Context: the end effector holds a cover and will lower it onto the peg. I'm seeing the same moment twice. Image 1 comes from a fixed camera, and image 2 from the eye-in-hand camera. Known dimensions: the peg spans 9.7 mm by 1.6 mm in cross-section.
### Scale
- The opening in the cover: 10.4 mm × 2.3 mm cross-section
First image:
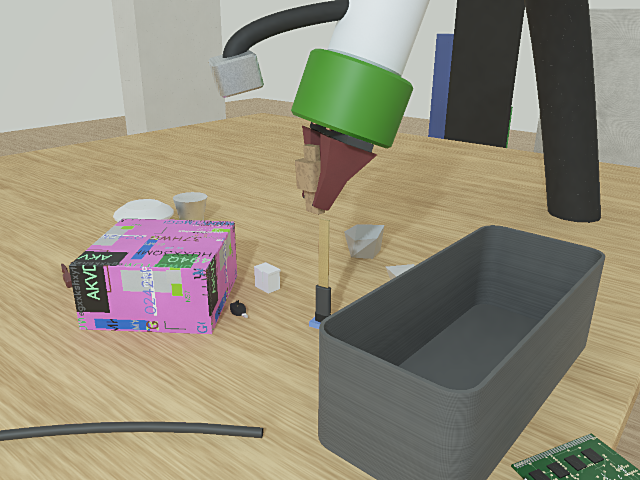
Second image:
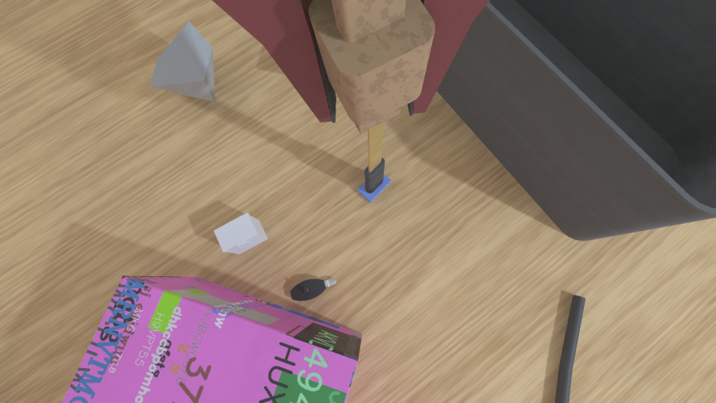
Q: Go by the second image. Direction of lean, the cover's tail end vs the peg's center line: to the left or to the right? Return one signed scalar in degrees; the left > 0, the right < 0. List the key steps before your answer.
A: Leading end at [375, 115]
30 mm back along its center line: [372, 57]
If it were straight, that would be at [377, 51]
The difference has a component of 4.6 px to the left
At about 4.04 px/mm, that's 4.6 / 4.04 = 1.1 mm
Its tail end leans asin(1.1 / 30) = 2° that way, so its leading end points to the right
=> +2
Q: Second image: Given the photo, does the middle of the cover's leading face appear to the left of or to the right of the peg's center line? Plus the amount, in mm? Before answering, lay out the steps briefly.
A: Leading end at [375, 115], peg at [376, 107]
Gap along the axis ≈ 6.4 mm
Pushed straight on, it lands at [375, 124]
Its miss has a component of 1.0 px to the left
Scale that way ≈ 2.71 px/mm
Offset = 1.0 / 2.71 = 0.4 mm
=> 0.4 mm left
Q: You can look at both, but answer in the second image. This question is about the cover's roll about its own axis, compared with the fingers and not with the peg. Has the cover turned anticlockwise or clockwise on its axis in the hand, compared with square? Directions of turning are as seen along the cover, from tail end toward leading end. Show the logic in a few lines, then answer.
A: Across its leading end, its midline runs from [355, 125] to [395, 105]
Square in the fingers, that would run from [353, 117] to [398, 113]
So it's rolled about 23° anticlockwise
=> Anticlockwise
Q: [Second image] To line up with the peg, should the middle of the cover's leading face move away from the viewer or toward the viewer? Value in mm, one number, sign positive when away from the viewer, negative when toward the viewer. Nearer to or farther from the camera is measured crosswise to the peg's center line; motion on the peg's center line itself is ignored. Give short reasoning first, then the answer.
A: The second image: leading end at [375, 115], peg at [376, 107]
The first image: leading end at [315, 212], peg at [324, 219]
Let g be the gap along the axis, d the offset away from the second image's camera, and s the offset to the right in the second image
s ≈ -0.4 mm
In the second image it looks -2.7 mm out along the axis: 0.53 g + 0.85 d = -2.7
In the first image it looks 5.6 mm out along the axis: 0.94 g + 0.07 d - 0.33 s = 5.6
Solving: g = 6.3 mm, d = -7.1 mm
=> +7.1
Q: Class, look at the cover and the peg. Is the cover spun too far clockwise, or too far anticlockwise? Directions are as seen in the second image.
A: clockwise
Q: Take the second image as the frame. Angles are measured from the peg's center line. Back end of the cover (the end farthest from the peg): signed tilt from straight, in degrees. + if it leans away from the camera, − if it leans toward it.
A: -4°
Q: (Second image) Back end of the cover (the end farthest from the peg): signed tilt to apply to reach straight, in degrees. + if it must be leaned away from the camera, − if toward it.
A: 4°
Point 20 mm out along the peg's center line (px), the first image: [324, 195]
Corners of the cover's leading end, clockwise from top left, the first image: [305, 211], [312, 209], [325, 212], [318, 215]
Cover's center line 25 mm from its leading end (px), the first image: [313, 181]
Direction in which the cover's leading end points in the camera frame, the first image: [0.06, 0.94, 0.35]
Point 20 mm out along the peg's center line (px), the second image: [378, 70]
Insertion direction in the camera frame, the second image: [0.03, 0.24, 0.97]
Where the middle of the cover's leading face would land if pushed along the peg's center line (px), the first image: [315, 219]
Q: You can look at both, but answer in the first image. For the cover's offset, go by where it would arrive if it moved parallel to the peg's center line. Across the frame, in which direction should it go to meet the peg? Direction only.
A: right
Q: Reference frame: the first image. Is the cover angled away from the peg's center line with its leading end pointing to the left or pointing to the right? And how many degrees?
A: 4° right
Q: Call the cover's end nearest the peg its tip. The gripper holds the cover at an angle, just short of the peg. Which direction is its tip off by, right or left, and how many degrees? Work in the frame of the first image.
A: Right, 4 degrees
